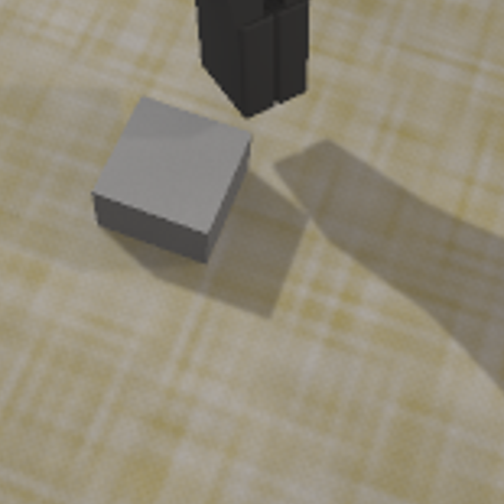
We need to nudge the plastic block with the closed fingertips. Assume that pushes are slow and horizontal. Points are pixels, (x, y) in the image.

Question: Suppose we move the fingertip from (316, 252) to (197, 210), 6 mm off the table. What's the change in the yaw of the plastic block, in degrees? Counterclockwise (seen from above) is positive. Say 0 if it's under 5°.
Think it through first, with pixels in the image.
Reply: In the image, it goes mostly left.
The center of mass is at (173, 179).
The push's line passes below the center of mass.
Pushing left, below the center of mass, turns it clockwise.
Answer: -25
